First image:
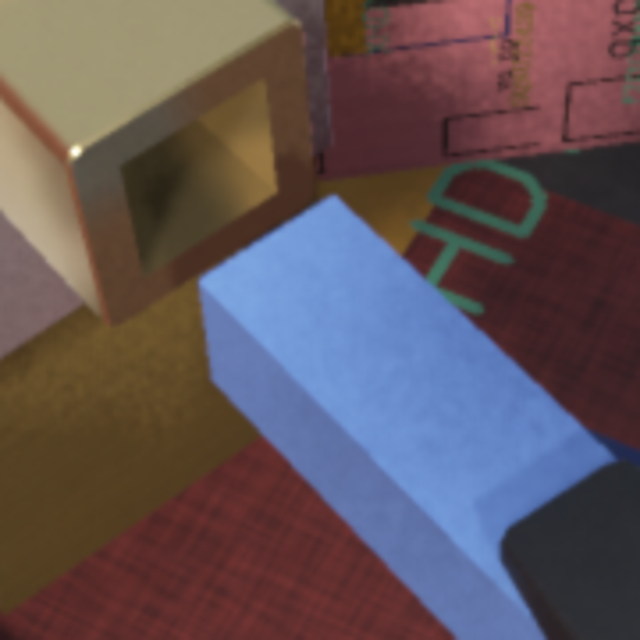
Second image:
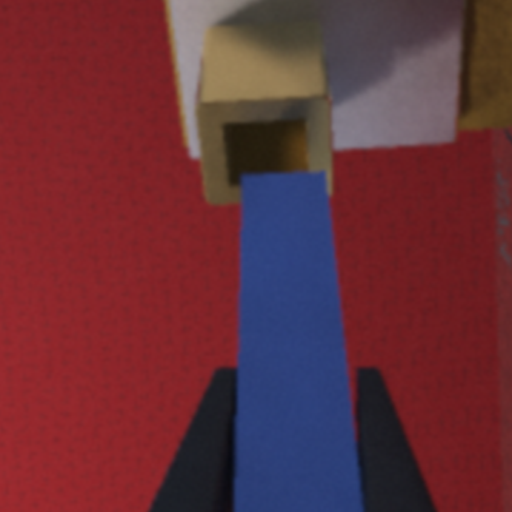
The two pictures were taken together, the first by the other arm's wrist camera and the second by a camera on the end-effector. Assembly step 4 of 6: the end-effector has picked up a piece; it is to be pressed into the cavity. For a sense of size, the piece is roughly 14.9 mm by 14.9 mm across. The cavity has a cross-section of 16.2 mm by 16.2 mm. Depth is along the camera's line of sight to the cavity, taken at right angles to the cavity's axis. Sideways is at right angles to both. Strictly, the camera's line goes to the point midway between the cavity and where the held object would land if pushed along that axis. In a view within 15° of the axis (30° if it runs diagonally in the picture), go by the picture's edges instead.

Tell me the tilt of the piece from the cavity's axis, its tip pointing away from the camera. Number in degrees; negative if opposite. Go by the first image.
0

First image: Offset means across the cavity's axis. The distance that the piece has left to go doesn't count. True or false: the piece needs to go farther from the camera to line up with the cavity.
False

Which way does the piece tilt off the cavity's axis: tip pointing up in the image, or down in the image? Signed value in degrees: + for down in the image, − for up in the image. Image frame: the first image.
0

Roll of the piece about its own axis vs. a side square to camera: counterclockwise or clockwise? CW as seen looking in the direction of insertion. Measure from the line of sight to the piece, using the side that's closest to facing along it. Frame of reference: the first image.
clockwise

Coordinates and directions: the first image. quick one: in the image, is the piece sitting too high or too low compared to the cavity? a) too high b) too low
b

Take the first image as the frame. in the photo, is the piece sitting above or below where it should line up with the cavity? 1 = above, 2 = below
2
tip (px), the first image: (266, 284)
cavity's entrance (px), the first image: (202, 179)
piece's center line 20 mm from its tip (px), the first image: (409, 426)
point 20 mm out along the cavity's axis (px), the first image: (337, 309)
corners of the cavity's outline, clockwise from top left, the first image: (119, 166), (264, 77), (277, 192), (143, 277)
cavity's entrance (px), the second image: (266, 153)
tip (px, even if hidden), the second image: (285, 201)
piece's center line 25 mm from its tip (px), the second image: (289, 314)
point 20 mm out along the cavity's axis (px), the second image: (267, 229)
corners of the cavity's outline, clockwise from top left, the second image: (221, 123), (306, 118), (309, 182), (228, 187)
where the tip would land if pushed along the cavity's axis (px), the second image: (283, 159)
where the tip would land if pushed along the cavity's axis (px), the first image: (191, 211)

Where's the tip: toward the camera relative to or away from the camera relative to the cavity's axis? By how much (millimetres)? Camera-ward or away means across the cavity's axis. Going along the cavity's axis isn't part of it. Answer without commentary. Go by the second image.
2 mm away

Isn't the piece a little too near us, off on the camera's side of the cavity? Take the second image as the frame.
No
